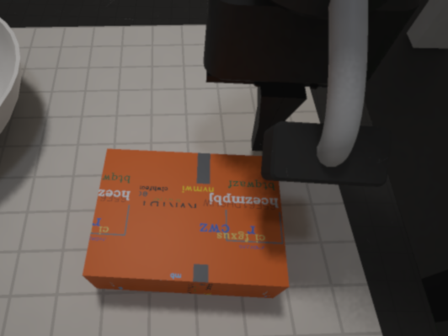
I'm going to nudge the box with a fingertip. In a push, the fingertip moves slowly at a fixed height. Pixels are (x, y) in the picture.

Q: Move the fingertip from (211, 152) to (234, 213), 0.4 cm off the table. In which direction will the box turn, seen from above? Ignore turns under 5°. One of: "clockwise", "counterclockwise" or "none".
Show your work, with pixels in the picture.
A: In the picture, it goes mostly down.
The center of mass is at (187, 221). Projected to the push's height, it's at (187, 229).
The push's line passes right of the center of mass.
Pushing down, right of the center of mass, turns it clockwise.
Answer: clockwise
